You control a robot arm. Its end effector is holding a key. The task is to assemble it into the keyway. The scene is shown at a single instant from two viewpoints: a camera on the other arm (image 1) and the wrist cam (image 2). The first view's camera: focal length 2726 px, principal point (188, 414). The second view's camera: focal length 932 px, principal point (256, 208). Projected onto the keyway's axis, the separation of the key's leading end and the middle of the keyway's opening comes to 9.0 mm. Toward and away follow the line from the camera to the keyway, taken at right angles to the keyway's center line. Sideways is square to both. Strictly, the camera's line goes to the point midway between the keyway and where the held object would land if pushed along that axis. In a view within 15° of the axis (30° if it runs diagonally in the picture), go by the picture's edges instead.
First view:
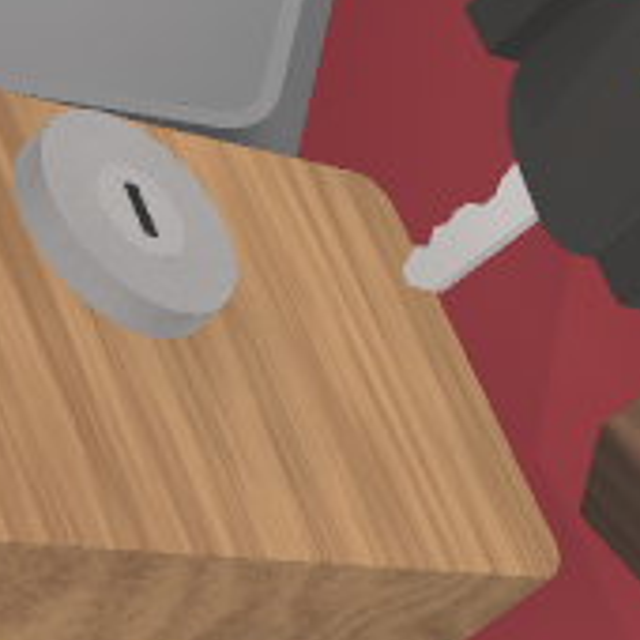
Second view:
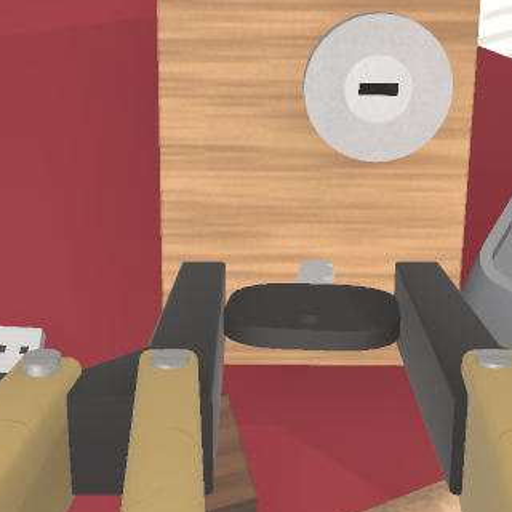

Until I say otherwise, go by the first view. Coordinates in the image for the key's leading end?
(410, 277)
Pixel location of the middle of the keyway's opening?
(140, 209)
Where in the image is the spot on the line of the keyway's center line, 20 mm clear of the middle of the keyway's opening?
(254, 103)
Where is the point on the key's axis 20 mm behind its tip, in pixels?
(524, 191)
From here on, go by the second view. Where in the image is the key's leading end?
(320, 264)
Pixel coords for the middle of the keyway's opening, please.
(378, 89)
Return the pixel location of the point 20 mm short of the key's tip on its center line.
(316, 290)
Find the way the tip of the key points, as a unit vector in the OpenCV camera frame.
[0.10, -0.16, 0.98]
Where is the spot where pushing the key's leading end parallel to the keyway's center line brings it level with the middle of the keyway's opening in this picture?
(317, 250)
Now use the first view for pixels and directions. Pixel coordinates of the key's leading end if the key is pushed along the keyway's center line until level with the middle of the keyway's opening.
(360, 319)
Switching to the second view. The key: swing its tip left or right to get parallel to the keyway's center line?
left
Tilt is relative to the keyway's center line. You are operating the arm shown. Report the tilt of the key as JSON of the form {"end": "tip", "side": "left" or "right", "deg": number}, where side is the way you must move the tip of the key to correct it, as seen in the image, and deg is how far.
{"end": "tip", "side": "left", "deg": 6}
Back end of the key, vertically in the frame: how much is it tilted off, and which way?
6°, up
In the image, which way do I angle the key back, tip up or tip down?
Tip up
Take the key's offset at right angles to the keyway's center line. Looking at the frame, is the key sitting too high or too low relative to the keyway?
Too low
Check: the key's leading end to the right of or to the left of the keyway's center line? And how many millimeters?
11.3 mm left
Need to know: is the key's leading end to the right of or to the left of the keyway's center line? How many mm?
11.3 mm left
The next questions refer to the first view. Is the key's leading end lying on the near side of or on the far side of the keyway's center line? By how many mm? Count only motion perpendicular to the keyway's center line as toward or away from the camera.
22.1 mm to the far side
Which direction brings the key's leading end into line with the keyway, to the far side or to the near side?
near side
